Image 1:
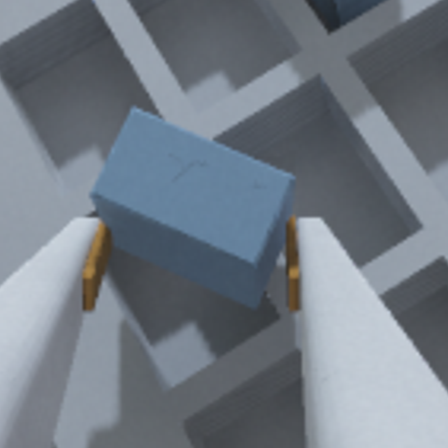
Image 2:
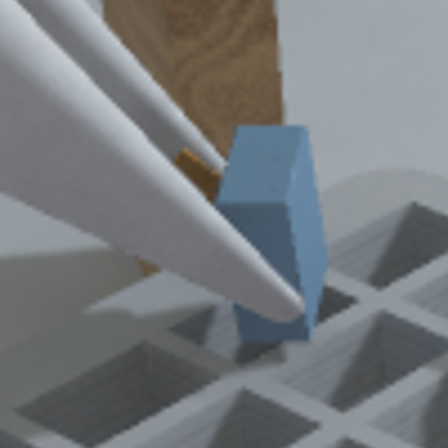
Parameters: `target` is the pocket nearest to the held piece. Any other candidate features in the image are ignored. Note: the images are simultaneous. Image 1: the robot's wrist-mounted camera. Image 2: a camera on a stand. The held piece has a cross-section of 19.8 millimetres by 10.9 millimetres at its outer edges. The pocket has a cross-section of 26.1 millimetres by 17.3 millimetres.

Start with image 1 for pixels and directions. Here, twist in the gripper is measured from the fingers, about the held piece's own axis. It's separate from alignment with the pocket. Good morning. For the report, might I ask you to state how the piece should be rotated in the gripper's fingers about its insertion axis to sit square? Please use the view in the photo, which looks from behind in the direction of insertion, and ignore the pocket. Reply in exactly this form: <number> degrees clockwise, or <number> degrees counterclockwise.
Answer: 24 degrees counterclockwise
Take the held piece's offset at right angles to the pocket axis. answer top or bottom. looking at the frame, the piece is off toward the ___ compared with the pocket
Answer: top
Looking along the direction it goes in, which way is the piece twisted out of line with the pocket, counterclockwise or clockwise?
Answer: It's twisted 36° counterclockwise out of line.
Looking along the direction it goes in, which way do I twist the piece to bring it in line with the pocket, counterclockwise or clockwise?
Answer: Twist it 36° clockwise.
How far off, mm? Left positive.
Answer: -4.4 mm
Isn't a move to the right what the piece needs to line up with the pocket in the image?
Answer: No
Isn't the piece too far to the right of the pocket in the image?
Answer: Yes
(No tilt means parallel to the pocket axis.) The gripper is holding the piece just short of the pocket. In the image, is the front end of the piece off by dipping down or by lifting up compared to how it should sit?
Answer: up
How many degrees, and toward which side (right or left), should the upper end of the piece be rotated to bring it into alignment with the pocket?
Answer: 9° to the left
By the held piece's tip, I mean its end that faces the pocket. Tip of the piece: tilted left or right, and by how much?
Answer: Left by 9°
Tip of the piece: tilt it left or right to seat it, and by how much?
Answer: Right by 9°
